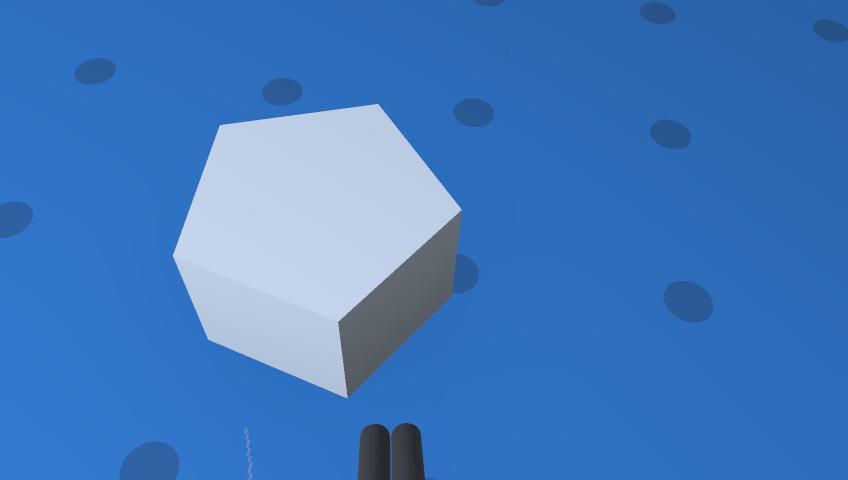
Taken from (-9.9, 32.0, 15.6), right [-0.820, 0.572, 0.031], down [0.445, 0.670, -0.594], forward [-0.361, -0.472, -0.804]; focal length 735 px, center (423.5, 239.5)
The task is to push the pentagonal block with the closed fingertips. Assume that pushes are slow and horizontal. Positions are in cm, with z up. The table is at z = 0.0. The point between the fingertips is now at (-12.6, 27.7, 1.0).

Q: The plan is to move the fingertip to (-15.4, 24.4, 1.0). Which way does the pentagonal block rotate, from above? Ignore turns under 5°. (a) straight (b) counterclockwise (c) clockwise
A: b

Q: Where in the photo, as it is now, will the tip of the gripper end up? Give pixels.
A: (414, 287)

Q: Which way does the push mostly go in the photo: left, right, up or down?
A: up

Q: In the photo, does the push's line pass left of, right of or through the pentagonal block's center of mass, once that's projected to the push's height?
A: Right of it
